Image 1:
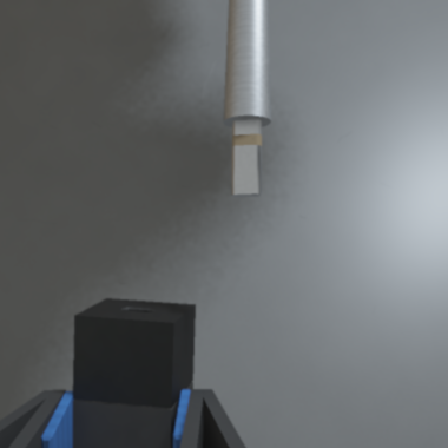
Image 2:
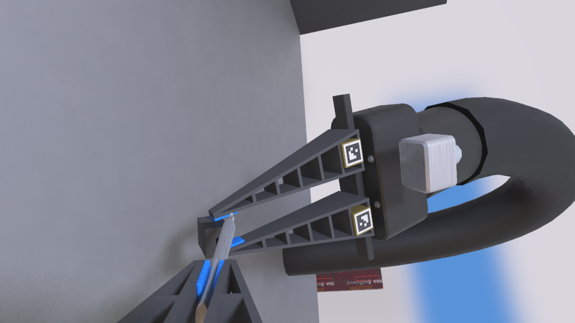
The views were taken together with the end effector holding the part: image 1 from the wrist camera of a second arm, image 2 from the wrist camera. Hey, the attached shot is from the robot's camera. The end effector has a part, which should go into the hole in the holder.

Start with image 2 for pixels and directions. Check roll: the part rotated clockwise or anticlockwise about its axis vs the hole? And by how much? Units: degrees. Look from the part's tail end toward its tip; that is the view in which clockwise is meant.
0 degrees

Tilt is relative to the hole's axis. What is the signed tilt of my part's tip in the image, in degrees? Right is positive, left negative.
20°

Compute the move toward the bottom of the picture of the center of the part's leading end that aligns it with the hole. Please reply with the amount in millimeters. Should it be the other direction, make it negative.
18.5

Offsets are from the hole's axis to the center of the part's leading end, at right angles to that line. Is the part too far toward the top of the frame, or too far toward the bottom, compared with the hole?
Too far toward the top

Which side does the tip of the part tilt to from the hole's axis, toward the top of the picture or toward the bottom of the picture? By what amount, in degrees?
5 degrees up

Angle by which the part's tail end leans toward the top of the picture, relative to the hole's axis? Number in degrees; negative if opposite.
-5
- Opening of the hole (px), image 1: (138, 309)
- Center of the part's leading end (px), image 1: (246, 195)
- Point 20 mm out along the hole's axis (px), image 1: (141, 192)
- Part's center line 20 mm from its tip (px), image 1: (247, 82)
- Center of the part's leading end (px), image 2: (231, 217)
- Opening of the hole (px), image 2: (218, 242)
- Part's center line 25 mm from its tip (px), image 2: (226, 238)
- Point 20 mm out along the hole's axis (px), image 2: (227, 254)
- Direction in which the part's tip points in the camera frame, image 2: [-0.06, -0.18, 0.98]
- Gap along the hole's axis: 20.4 mm
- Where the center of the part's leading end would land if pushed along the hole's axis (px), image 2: (222, 208)
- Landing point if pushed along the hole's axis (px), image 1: (241, 321)
